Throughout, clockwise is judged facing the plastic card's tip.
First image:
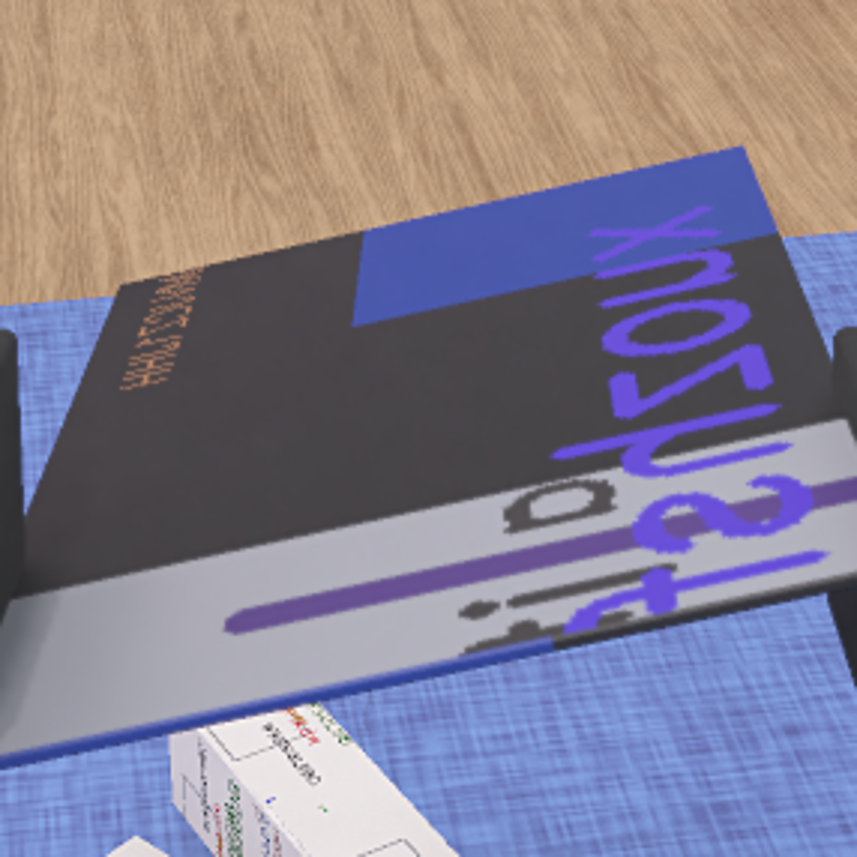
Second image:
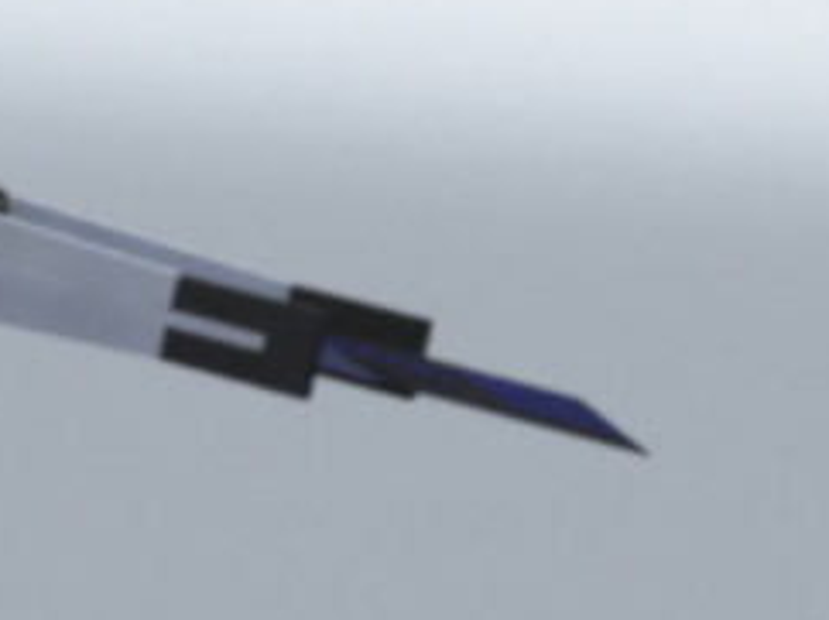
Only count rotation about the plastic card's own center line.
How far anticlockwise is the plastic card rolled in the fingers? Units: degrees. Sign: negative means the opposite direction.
-13
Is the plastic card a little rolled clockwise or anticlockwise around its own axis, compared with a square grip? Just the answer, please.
Clockwise
